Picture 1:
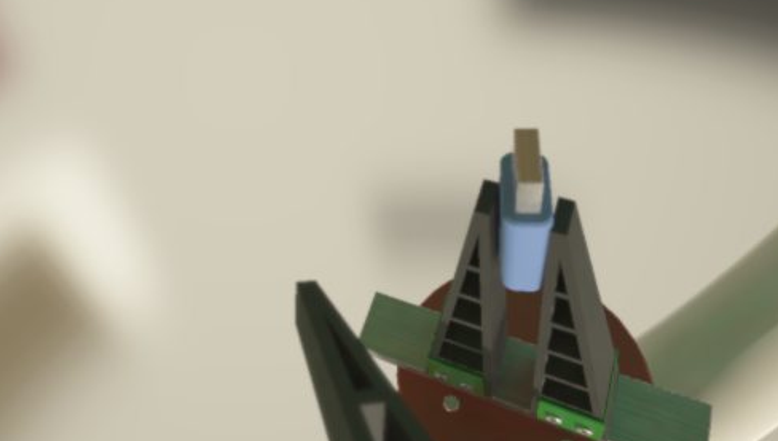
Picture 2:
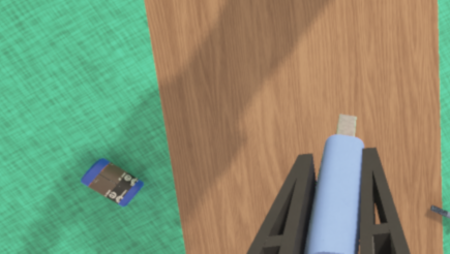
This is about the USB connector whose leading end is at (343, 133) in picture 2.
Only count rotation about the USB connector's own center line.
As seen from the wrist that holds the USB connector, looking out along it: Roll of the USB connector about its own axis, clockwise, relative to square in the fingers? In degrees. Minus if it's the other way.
+16
